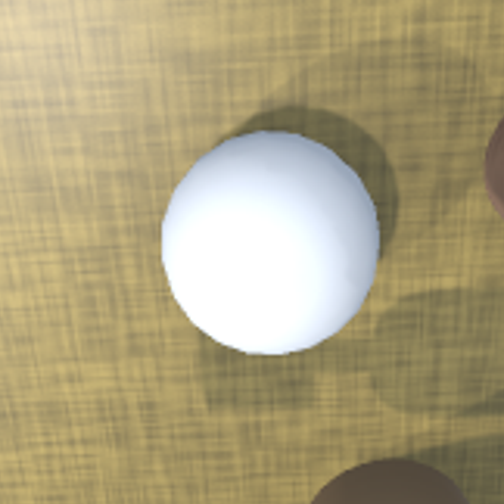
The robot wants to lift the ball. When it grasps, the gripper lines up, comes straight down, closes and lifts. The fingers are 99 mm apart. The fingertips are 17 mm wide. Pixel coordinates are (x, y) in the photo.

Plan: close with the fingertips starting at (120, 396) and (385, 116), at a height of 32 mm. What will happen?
It's held firmly, and lifts cleanly.
